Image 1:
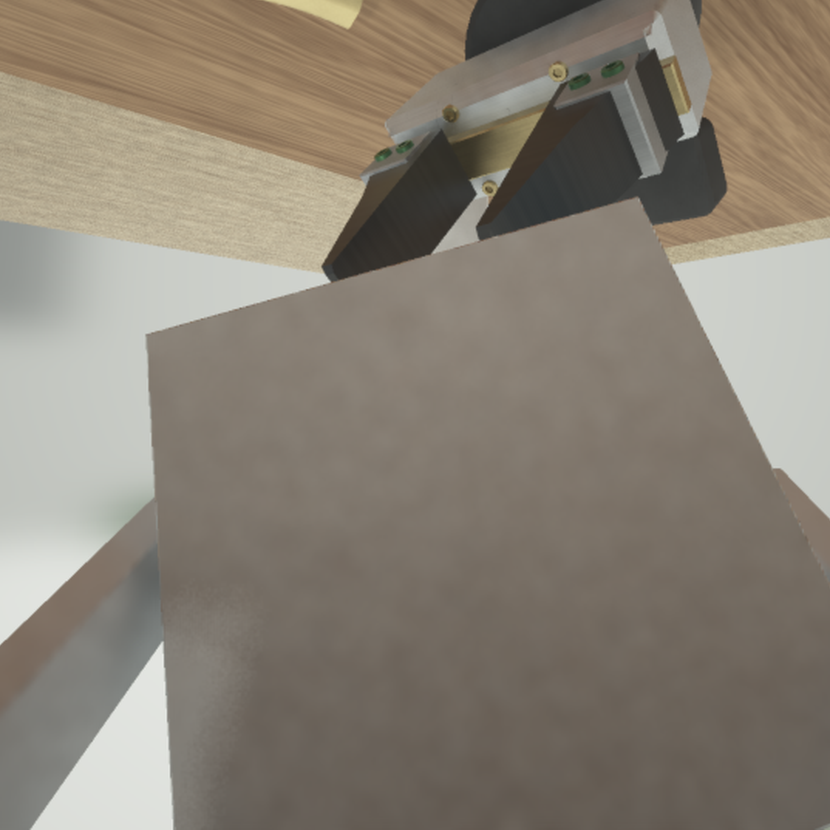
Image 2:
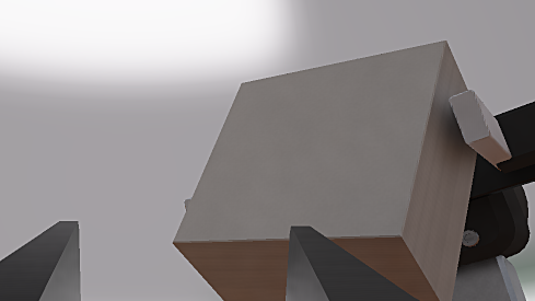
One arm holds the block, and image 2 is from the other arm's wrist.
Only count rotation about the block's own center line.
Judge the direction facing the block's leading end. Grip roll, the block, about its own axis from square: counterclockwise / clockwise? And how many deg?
Clockwise, 18°
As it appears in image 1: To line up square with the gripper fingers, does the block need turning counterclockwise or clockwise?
Clockwise
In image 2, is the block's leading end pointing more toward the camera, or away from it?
Toward
